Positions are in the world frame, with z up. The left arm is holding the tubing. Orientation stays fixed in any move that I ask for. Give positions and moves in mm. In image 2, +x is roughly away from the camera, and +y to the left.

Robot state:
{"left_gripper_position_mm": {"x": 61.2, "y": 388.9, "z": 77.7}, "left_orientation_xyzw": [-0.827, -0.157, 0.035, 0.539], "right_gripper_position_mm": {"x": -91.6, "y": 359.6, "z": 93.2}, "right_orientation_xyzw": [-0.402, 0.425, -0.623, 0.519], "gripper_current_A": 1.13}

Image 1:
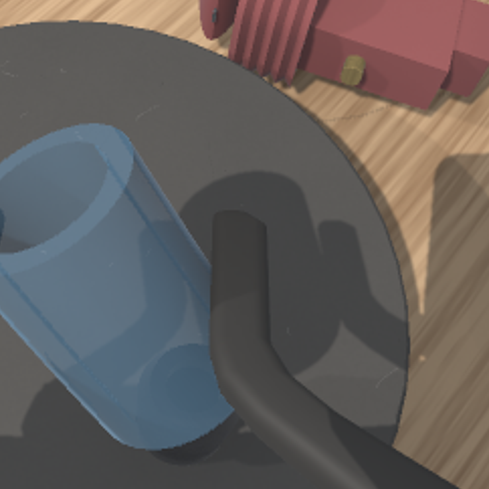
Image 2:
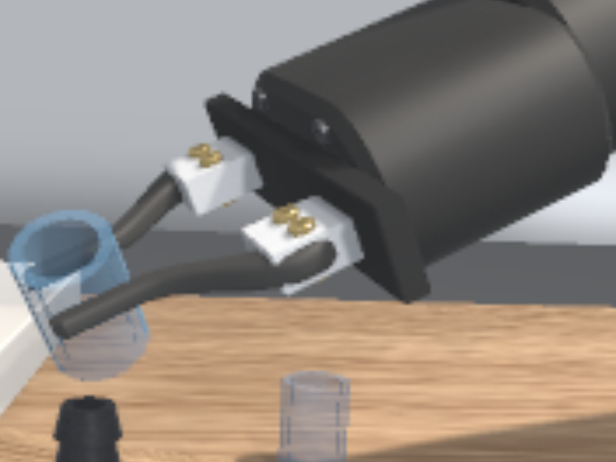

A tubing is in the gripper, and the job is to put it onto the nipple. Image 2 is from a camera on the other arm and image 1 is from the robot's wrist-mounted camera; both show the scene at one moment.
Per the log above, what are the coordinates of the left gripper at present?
{"x": 61.2, "y": 388.9, "z": 77.7}
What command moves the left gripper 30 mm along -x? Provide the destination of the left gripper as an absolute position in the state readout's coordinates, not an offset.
{"x": 31.2, "y": 388.9, "z": 77.7}
